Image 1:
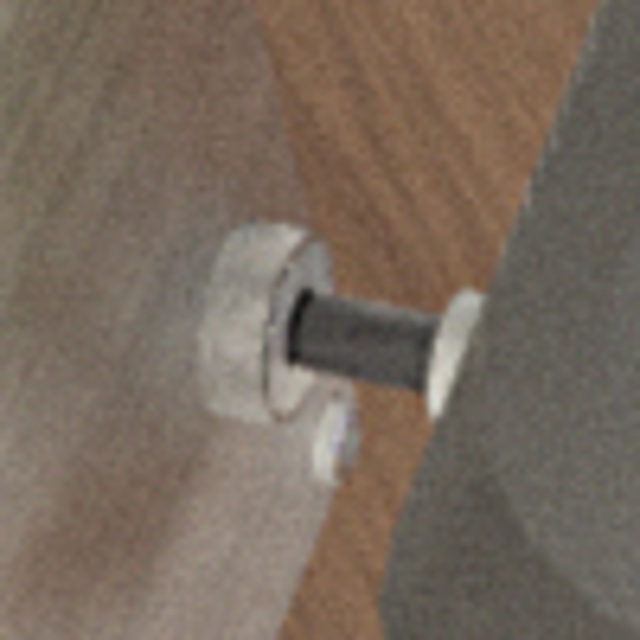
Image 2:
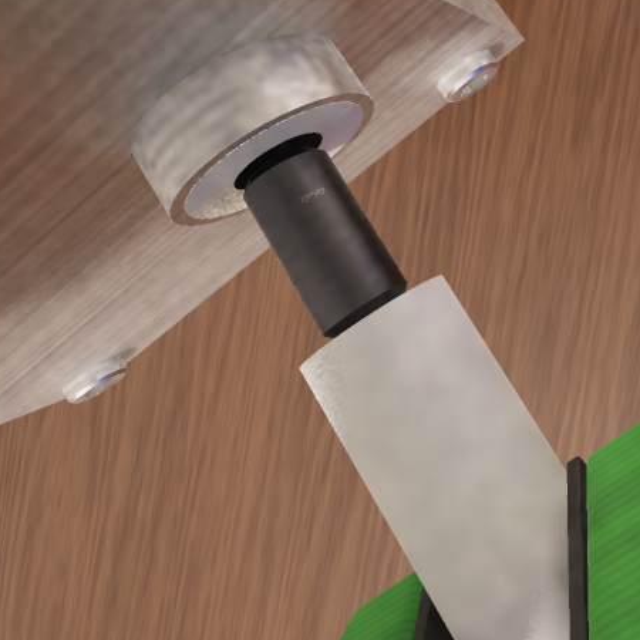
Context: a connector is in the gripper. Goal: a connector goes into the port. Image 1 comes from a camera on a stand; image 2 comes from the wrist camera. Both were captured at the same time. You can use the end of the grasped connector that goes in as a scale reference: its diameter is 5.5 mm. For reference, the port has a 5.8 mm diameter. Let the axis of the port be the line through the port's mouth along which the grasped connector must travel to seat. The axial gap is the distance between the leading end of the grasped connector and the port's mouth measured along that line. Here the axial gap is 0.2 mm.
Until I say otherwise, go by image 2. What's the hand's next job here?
It's lined up and straight, so slide it straight in.
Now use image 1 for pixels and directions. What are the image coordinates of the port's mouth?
(299, 327)
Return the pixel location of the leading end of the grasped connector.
(301, 329)
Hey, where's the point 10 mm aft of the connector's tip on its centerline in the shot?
(440, 356)
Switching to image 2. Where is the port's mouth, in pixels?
(279, 160)
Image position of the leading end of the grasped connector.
(279, 164)
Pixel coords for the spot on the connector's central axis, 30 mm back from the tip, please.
(560, 631)
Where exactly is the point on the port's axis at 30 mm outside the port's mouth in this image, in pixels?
(572, 611)
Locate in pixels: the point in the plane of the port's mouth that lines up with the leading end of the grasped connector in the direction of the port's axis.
(277, 162)
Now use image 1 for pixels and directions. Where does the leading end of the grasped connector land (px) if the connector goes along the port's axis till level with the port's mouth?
(298, 329)
